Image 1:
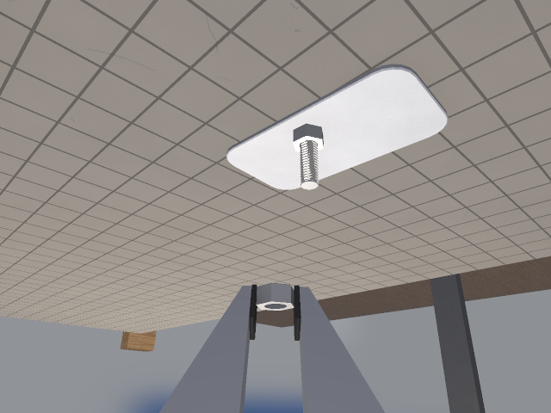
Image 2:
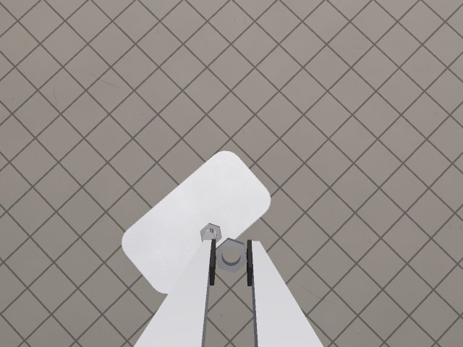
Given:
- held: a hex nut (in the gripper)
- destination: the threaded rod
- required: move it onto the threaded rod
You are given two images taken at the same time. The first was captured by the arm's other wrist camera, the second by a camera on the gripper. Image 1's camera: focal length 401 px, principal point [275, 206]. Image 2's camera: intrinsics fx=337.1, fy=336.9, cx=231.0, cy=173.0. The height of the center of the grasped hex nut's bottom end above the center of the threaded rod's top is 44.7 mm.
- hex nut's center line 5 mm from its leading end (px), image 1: [275, 301]
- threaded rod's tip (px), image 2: [208, 238]
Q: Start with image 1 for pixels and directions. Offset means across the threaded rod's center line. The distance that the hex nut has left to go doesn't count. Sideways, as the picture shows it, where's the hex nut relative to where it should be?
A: Too far left
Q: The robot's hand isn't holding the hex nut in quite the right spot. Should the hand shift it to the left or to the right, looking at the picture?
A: It should shift it to the right.
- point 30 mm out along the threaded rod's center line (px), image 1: [310, 252]
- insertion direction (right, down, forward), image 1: [0.02, -0.90, 0.43]
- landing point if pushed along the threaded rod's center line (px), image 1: [277, 182]
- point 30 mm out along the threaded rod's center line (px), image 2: [204, 244]
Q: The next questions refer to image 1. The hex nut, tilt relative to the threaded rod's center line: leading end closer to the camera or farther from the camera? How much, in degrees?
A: 2° farther
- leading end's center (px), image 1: [275, 288]
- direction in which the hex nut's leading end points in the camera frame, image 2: [0.02, 0.06, 1.00]
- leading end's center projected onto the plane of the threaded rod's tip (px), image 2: [231, 241]
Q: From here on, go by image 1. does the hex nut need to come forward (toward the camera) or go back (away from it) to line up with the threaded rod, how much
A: back, 2.4 mm
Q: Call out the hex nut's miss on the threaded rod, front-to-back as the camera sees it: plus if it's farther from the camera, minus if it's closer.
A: -2.4 mm
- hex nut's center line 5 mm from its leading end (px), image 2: [231, 255]
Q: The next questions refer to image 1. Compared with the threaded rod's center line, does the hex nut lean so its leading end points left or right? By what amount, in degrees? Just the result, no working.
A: 1° left
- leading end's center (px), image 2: [231, 253]
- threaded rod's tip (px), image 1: [309, 185]
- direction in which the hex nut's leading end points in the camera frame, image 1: [0.00, -0.89, 0.46]
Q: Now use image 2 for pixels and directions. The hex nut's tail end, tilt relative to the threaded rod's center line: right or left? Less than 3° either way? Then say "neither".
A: neither
